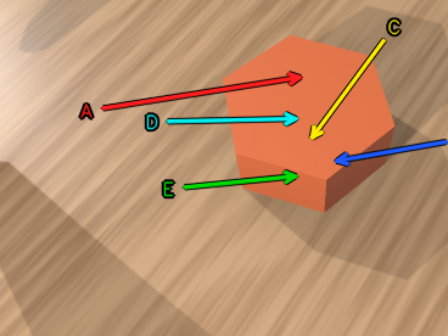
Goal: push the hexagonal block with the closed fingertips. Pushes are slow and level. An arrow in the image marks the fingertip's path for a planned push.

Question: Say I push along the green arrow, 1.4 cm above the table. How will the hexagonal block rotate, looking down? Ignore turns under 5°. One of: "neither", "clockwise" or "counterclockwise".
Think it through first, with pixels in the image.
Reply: The push goes from (185, 187) to (295, 176).
In the image, it goes mostly right.
The center of mass is at (306, 122).
The push's line passes below the center of mass.
Pushing right, below the center of mass, turns it counterclockwise.
Answer: counterclockwise
